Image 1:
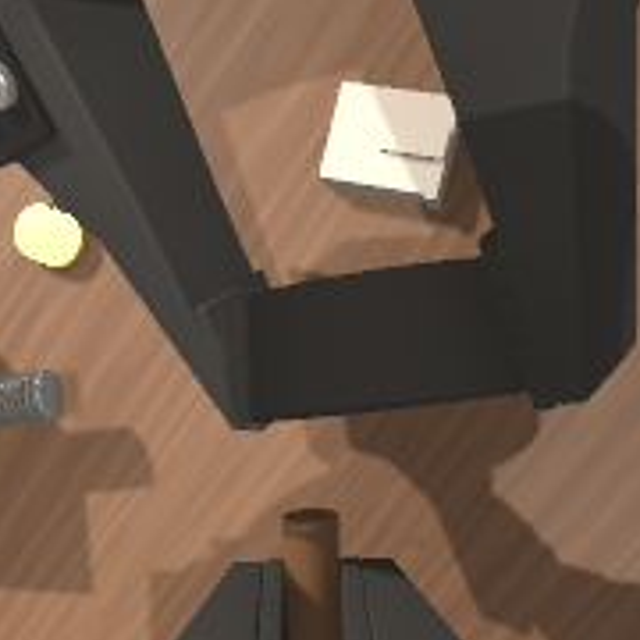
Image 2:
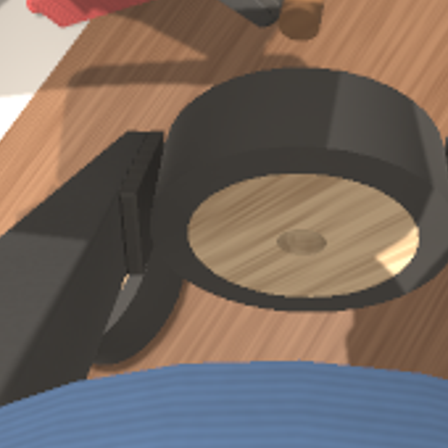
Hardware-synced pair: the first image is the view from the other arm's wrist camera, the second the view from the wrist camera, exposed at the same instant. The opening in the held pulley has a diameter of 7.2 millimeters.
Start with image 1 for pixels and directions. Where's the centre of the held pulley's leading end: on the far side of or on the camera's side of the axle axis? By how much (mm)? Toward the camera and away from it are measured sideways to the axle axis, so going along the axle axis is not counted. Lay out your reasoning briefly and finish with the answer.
Image 1: leading end at x=400, y=403, axle at x=310, y=514
Image 2: leading end at x=302, y=162, axle at x=298, y=25
Let g be the gap along the axis, d the offset away from image 1's camera, and s the offset to the right in image 1
s ≈ 11.2 mm
In image 1 it looks 14.1 mm out along the axis: 0.97 g + 0.23 d - 0.01 s = 14.1
In image 2 it looks 5.5 mm across the axis (right is positive): 0.78 d - 0.63 s = 5.5
Solving: g = 10.8 mm, d = 16.1 mm
So: Far side, 16.1 mm

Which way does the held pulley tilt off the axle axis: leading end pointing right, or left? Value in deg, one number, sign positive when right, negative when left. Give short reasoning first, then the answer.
Leading end at x=400, y=403
10 mm back along its center line: x=392, y=325
If it were straight, that would be at x=400, y=324
The difference has a component of 7.1 px left
At about 7.93 px/mm, that's 7.1 / 7.93 = 0.9 mm
Its rear end leans asin(0.9 / 10) = 5° that way, so its leading end points right
So: 5

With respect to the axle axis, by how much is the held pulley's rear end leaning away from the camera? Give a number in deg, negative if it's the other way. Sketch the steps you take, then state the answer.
If it were straight, the held pulley would be seen about 83° from end-on
It's seen about 88° from end-on
Its rear end leans 88 - 83 = 5° away from the camera, so its leading end points towards the camera
So: 5

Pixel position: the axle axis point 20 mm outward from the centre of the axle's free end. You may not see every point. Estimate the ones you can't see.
x=305, y=340

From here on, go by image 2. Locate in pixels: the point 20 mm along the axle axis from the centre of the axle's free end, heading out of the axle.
x=277, y=122

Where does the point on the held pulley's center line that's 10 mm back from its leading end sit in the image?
x=302, y=215

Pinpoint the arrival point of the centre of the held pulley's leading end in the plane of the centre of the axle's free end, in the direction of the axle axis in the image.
x=311, y=112

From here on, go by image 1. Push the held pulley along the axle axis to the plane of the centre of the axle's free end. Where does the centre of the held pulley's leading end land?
x=401, y=484
